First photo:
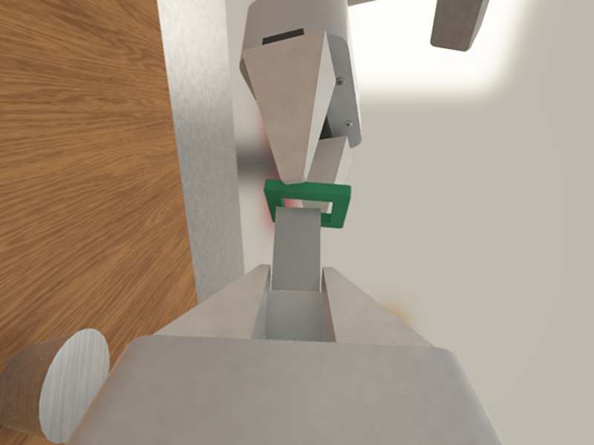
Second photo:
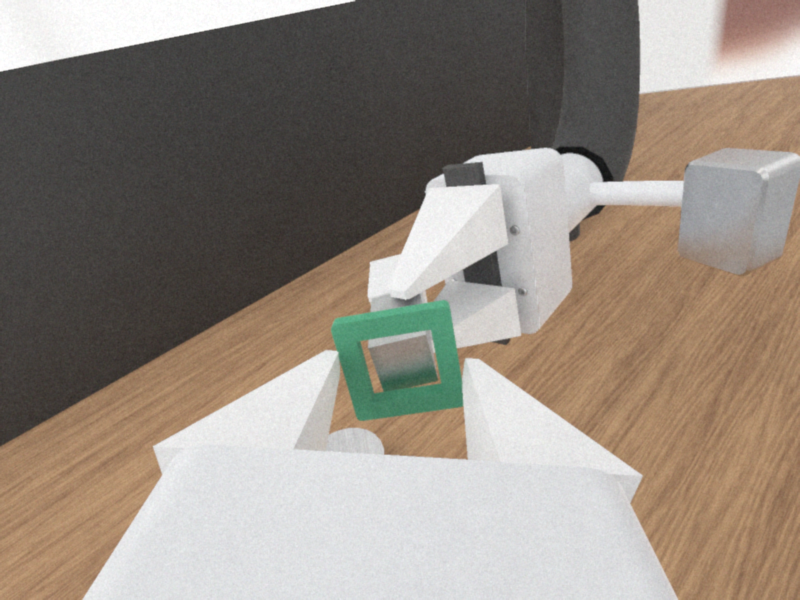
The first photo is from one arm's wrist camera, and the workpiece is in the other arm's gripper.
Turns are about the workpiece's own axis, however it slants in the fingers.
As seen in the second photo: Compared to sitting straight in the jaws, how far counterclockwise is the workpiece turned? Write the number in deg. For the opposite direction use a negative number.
+14
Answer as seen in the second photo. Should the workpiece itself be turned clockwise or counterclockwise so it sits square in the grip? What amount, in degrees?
clockwise, 14 deg
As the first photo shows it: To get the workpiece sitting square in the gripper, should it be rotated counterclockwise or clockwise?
counterclockwise
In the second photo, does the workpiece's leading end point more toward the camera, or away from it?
away
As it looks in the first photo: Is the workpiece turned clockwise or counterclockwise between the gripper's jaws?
clockwise
